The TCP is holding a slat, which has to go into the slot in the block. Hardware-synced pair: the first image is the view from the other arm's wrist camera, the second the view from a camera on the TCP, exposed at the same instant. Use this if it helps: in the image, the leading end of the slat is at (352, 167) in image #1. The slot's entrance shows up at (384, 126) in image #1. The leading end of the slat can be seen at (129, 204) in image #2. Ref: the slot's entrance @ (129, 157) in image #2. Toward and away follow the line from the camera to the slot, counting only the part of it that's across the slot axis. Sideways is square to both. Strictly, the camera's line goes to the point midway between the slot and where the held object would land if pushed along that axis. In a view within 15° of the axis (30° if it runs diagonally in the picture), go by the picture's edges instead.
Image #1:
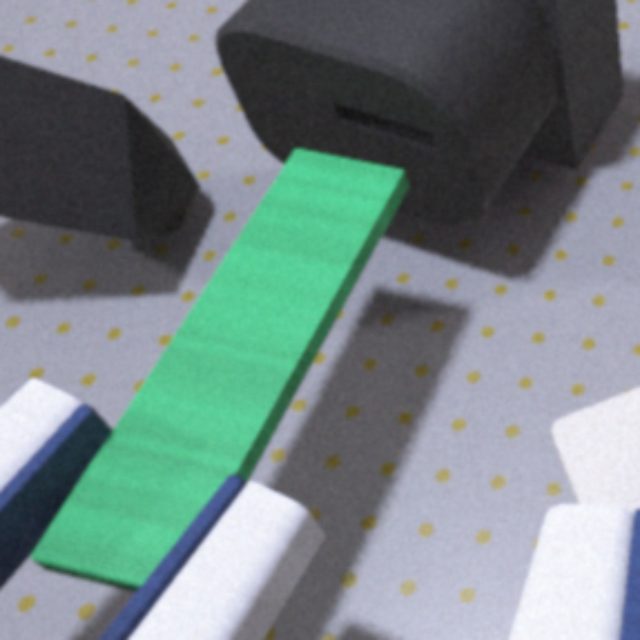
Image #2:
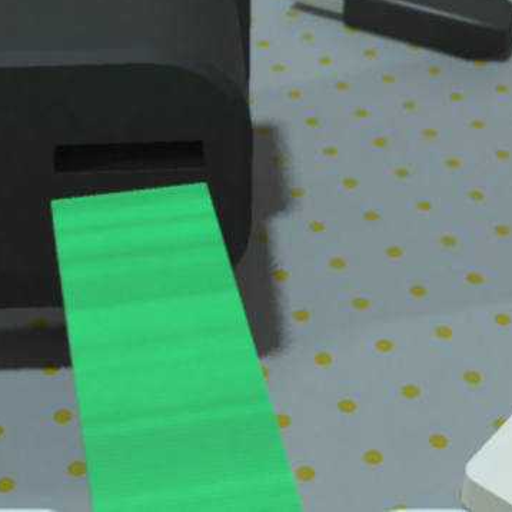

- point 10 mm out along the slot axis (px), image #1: (349, 171)
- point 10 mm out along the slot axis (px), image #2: (129, 209)
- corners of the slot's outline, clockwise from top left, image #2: (52, 145), (204, 140), (204, 169), (54, 174)
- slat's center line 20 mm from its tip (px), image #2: (155, 323)
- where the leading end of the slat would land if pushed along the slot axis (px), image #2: (129, 157)
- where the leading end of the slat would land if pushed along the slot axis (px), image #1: (384, 126)
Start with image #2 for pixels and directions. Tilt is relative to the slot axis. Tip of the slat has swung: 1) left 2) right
1
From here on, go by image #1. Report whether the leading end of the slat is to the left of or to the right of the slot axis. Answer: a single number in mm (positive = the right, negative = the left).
0.1
